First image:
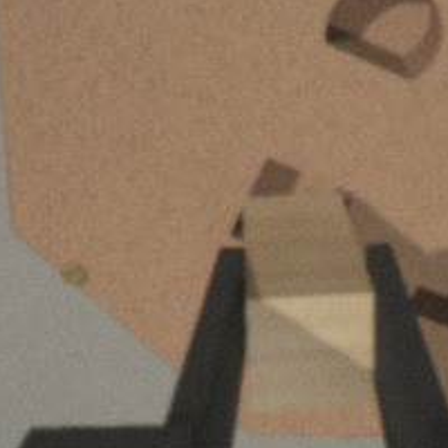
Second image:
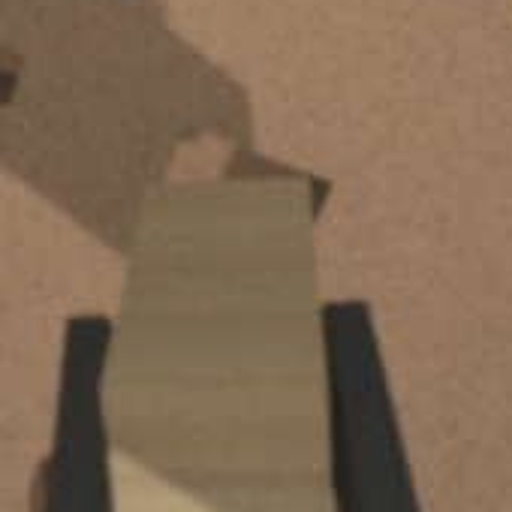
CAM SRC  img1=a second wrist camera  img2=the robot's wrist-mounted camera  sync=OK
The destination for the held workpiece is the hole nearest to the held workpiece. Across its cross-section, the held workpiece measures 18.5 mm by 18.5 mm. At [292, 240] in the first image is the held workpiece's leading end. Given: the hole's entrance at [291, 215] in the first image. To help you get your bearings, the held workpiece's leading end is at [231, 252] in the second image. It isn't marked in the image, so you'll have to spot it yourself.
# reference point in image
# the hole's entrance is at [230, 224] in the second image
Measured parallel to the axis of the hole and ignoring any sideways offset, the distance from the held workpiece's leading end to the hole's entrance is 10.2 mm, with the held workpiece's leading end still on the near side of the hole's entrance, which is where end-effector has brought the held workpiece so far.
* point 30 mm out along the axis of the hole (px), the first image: [290, 297]
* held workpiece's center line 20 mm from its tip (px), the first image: [300, 287]
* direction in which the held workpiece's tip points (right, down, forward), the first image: [-0.08, -0.24, 0.97]
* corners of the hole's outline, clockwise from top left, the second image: [186, 126], [334, 182], [273, 319], [129, 264]
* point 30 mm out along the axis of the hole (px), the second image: [242, 325]
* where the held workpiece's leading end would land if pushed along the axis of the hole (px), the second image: [228, 223]
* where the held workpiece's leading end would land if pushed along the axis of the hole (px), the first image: [292, 215]
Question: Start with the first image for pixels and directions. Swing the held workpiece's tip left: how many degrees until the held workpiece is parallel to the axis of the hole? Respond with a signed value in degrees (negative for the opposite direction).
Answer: -4
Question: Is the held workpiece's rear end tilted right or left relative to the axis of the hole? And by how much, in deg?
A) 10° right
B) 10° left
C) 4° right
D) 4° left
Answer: C
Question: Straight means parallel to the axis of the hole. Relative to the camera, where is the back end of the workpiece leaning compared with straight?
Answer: Toward the camera
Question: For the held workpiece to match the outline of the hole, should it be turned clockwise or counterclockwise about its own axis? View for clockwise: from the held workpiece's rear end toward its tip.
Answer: clockwise
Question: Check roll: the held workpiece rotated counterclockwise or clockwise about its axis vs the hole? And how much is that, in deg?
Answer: 26° counterclockwise
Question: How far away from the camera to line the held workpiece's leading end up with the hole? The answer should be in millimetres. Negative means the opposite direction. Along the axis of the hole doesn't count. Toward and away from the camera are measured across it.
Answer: -0.1
